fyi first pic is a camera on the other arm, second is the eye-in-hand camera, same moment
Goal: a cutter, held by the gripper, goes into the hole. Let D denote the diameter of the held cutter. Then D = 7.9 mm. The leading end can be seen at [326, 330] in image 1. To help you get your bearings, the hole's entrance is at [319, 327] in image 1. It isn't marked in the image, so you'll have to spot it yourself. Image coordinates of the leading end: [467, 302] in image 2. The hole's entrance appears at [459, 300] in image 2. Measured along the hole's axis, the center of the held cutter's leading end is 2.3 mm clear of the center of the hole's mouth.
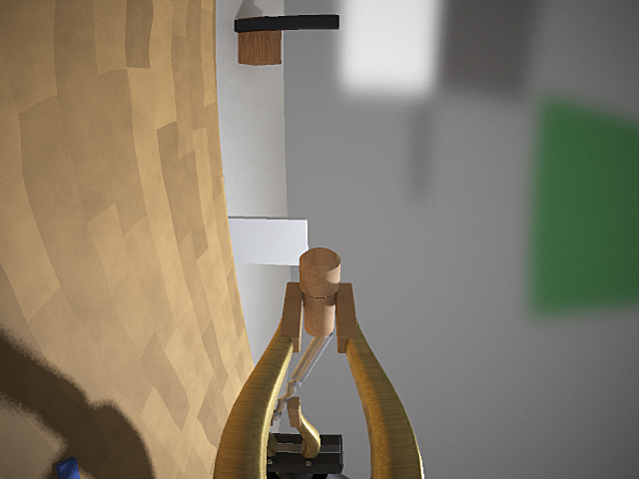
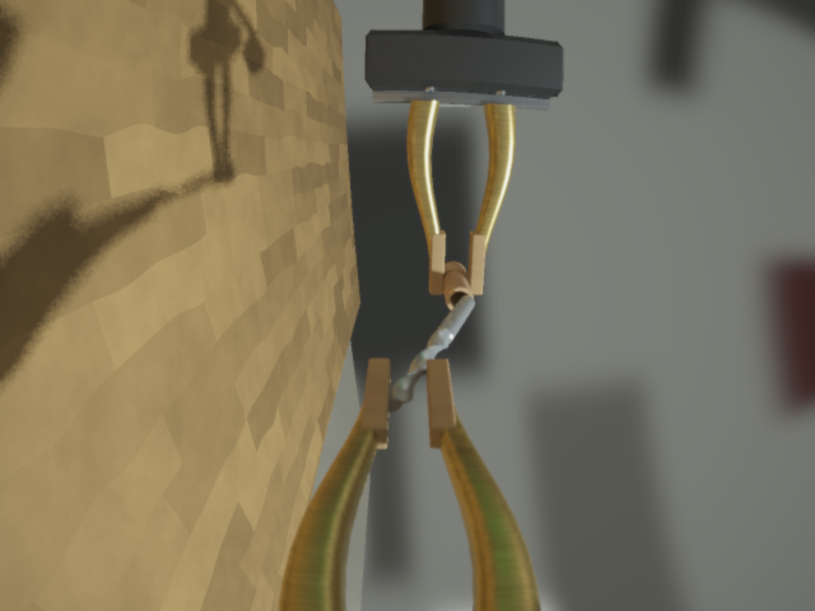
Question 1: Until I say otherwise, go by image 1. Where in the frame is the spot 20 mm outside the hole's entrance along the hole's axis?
[318, 353]
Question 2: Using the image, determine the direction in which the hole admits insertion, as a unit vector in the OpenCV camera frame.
[0.03, -0.87, -0.49]
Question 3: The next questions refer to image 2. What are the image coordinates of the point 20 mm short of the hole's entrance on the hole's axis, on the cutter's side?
[464, 316]
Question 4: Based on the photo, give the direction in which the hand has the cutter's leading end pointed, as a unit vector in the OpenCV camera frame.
[0.34, -0.33, 0.88]
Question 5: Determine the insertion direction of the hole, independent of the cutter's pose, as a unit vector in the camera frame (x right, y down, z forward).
[-0.03, -0.38, 0.93]
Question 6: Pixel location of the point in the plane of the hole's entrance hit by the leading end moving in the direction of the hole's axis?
[466, 300]
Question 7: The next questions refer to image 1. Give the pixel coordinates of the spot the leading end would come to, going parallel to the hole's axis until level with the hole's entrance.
[326, 327]
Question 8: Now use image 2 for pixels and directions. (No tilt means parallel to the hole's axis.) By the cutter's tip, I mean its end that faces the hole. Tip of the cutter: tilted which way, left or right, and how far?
19.7° to the right
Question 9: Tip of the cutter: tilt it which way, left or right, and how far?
19.7° to the left
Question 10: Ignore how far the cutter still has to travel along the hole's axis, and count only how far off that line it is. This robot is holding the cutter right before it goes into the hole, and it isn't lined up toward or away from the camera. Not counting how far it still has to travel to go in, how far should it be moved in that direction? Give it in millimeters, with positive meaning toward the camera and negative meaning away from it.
+1.2 mm
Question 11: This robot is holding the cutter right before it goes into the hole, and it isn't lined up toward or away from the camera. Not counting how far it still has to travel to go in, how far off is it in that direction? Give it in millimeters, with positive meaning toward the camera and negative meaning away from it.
-1.2 mm
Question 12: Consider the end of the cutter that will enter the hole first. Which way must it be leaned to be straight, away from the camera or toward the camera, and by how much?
Toward the camera, 8.2°
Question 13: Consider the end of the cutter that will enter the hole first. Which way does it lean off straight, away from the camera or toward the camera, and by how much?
Away from the camera, 8.2°
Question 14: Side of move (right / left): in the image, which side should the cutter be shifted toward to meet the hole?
Left
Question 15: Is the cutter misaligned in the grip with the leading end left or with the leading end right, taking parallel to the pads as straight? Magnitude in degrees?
21.3 degrees right
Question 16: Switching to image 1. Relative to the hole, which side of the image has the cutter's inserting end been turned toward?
Right
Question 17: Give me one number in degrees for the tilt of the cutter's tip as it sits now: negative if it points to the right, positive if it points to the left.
-21.2°
